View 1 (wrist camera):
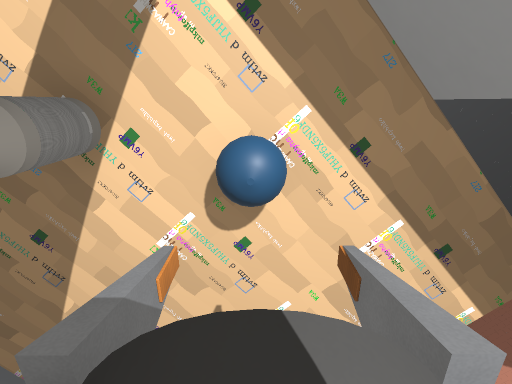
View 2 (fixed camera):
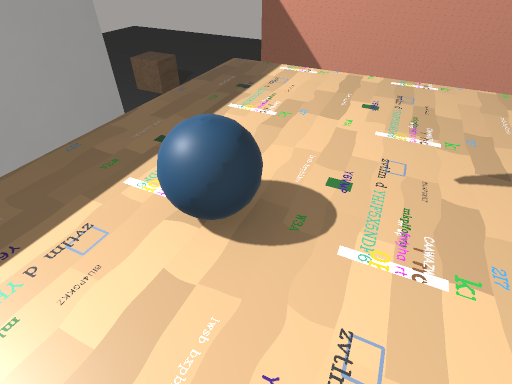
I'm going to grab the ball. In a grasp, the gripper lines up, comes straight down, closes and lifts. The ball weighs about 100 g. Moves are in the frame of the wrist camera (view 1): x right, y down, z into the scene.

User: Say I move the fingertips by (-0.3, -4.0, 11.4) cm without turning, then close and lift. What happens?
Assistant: It slips out of the fingers as they lift.
